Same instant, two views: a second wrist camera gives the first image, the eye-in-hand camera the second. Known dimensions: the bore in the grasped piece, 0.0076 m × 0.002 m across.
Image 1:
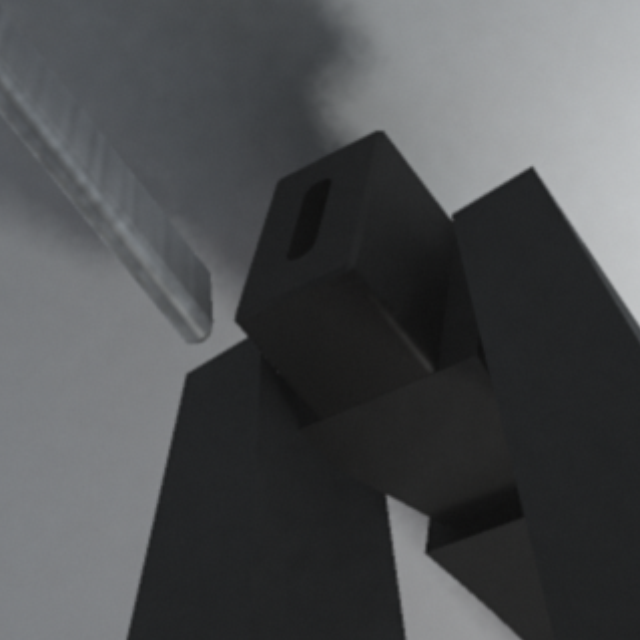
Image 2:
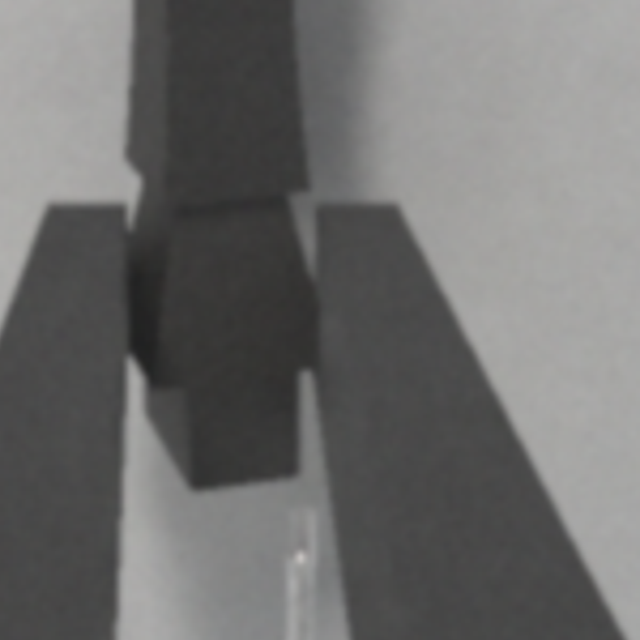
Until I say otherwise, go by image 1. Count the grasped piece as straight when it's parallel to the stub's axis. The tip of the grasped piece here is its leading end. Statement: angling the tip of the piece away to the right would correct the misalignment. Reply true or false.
true

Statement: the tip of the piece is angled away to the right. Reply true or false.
false

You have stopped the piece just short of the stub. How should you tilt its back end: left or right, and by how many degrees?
Left, 2°

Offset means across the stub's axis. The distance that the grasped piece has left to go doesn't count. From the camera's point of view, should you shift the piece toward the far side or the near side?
The near side

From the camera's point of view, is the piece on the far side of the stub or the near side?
The far side

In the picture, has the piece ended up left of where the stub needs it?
No

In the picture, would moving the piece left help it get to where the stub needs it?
Yes

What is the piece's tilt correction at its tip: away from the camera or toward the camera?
The tip needs 2° away from the camera.
